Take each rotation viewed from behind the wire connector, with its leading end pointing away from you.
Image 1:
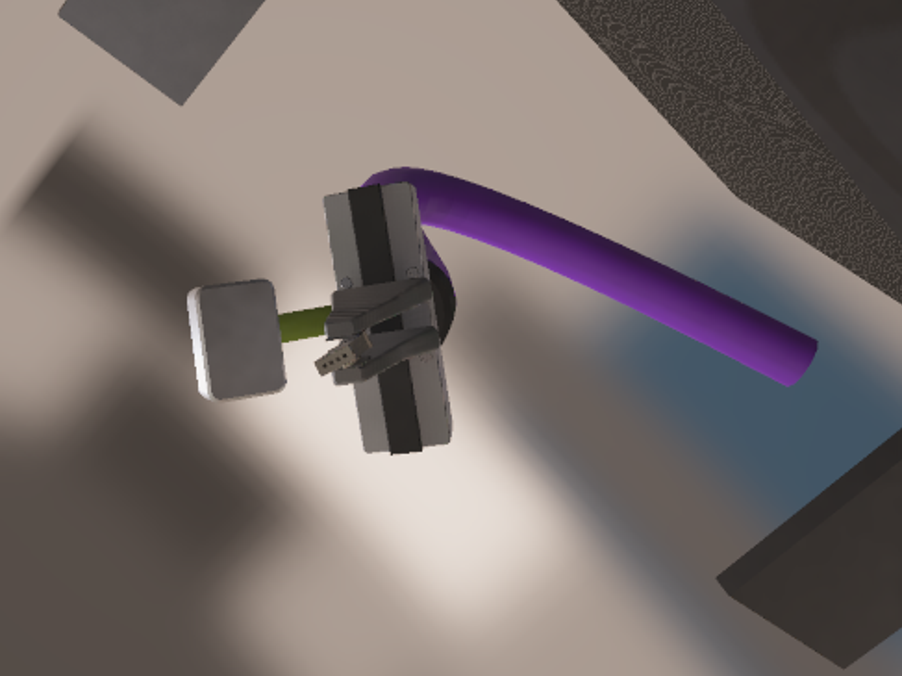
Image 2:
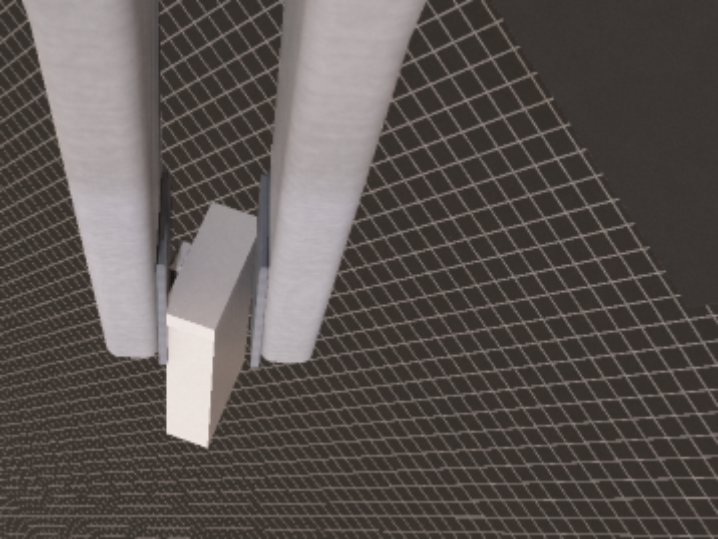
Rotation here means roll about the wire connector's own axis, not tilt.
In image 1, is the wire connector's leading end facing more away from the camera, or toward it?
Toward

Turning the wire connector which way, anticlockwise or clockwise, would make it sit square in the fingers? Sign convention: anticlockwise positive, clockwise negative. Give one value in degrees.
19
